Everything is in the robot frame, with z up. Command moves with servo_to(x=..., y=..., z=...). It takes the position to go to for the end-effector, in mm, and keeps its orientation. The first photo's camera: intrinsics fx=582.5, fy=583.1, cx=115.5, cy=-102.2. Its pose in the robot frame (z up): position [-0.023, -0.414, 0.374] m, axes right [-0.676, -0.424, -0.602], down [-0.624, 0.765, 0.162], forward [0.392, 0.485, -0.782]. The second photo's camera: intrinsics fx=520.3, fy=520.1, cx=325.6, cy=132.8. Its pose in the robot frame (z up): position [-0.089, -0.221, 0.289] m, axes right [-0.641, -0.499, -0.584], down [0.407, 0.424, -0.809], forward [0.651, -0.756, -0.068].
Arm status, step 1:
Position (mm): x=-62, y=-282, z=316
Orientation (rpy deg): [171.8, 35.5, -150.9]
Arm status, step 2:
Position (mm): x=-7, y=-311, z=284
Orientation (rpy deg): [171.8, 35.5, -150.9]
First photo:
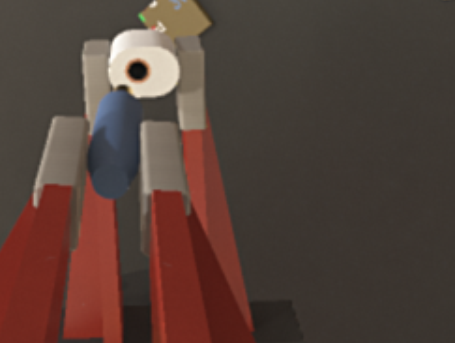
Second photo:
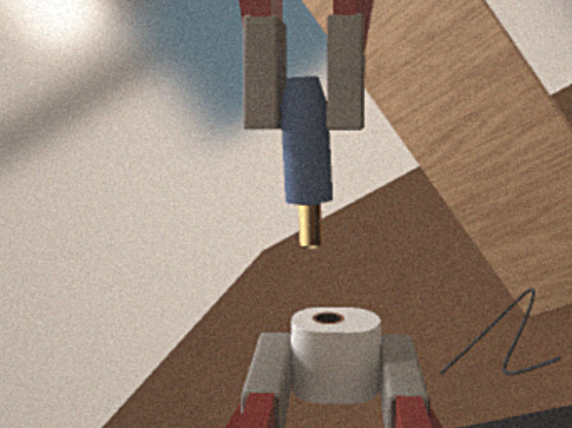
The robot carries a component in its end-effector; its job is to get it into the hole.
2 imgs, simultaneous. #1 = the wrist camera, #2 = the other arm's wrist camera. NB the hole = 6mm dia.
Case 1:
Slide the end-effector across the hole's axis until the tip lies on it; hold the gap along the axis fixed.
servo_to(x=-10, y=-312, z=282)
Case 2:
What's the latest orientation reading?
[171.8, 35.5, -150.9]
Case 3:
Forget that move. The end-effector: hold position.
servo_to(x=-7, y=-311, z=284)
